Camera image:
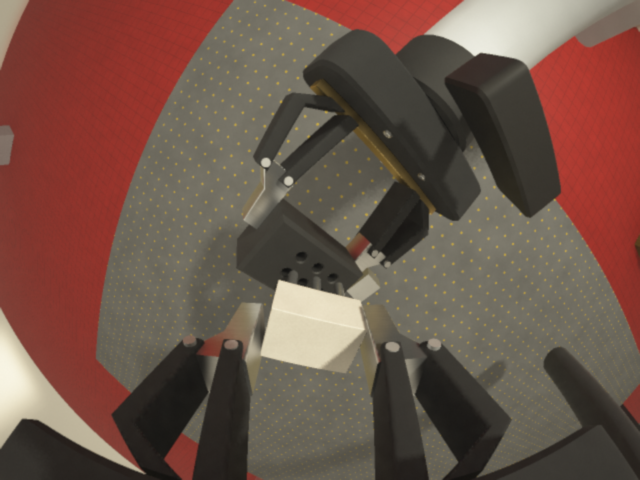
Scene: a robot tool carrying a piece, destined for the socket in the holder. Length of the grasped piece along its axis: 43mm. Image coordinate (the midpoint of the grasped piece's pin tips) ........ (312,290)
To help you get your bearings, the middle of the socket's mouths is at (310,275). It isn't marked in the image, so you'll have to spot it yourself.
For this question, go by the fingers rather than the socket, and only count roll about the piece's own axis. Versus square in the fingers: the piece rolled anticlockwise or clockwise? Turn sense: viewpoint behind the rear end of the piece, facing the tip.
clockwise

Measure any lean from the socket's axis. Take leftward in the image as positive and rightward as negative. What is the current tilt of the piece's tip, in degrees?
-10°

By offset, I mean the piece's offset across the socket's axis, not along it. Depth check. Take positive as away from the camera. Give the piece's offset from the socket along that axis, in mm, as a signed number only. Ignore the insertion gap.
+2.4

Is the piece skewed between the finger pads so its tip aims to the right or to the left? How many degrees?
0°

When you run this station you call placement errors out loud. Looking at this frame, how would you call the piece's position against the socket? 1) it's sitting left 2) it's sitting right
1

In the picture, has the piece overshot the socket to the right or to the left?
It has overshot to the left.

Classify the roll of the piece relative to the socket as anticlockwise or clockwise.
anticlockwise

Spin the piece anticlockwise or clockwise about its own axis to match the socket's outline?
clockwise

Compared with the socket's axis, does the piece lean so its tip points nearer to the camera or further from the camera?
further

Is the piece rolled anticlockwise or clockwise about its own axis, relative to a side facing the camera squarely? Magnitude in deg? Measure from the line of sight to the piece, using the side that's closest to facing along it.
clockwise, 15°

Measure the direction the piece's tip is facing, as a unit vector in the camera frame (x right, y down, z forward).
[-0.02, -0.33, 0.95]

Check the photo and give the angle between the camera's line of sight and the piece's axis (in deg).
30°

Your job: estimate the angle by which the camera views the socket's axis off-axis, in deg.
38°

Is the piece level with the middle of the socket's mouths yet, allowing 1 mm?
no

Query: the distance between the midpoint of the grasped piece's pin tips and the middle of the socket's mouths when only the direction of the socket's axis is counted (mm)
9.2 mm

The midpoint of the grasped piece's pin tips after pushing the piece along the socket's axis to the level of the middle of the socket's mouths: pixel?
(309,280)
